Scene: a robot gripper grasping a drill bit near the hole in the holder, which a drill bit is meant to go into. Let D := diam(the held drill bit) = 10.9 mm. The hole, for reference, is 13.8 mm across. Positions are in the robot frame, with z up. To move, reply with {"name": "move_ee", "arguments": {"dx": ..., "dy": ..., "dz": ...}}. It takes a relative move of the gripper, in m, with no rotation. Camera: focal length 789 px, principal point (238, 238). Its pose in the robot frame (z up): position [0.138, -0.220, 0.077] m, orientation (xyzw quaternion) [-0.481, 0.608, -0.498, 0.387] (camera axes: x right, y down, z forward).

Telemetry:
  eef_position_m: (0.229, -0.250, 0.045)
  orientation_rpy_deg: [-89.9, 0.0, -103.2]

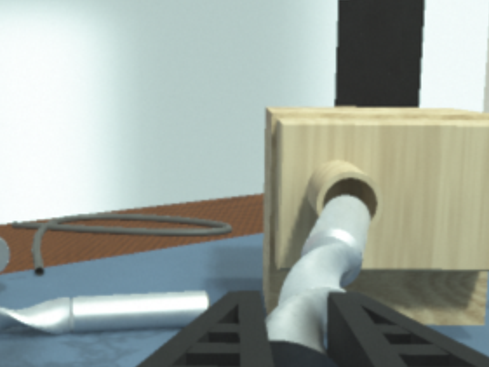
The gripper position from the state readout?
(0.229, -0.250, 0.045)
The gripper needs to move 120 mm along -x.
{"name": "move_ee", "arguments": {"dx": -0.120, "dy": 0.000, "dz": 0.000}}
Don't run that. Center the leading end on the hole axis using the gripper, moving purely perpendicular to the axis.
{"name": "move_ee", "arguments": {"dx": -0.001, "dy": -0.004, "dz": 0.000}}
